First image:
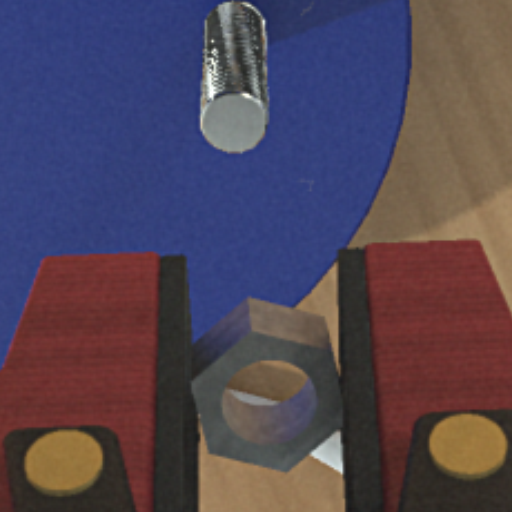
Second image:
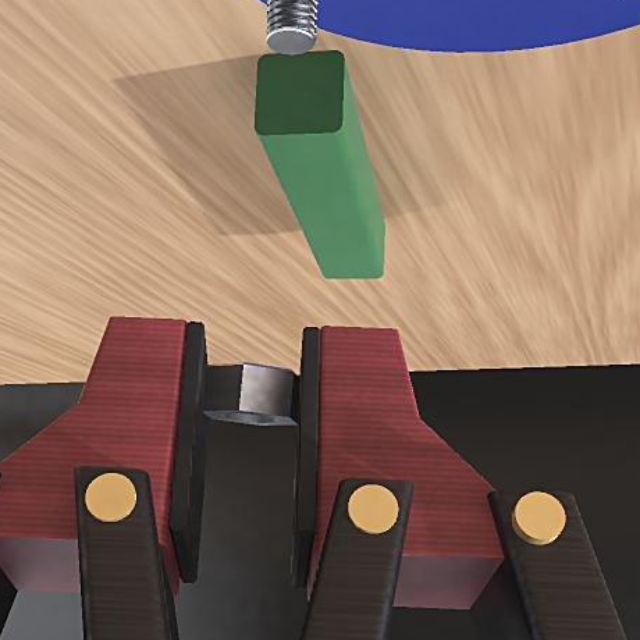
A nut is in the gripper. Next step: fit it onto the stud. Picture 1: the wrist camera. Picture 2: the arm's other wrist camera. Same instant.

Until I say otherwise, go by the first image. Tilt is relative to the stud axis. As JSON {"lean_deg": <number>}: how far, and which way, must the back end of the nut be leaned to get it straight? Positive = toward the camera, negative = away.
{"lean_deg": -2.0}

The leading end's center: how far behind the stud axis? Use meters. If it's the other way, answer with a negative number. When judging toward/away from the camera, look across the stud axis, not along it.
0.0002

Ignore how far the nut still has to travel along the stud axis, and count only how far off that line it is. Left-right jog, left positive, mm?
2.3 mm

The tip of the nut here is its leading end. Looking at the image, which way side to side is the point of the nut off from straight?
Left

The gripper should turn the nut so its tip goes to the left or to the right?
So the tip goes to the right.
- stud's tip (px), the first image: [234, 123]
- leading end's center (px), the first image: [265, 364]
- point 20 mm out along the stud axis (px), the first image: [233, 232]
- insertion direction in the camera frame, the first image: [-0.02, -0.34, 0.94]
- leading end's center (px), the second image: [254, 371]
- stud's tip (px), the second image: [290, 42]
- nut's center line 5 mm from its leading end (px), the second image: [250, 417]
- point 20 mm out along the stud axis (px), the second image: [283, 206]
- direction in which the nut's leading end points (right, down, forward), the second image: [0.09, -0.98, 0.17]
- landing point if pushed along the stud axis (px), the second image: [270, 40]
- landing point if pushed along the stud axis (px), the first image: [260, 124]

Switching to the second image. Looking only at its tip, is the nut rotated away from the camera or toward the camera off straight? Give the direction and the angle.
Toward the camera, 2.0°

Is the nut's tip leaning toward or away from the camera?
It's leaning toward the camera.
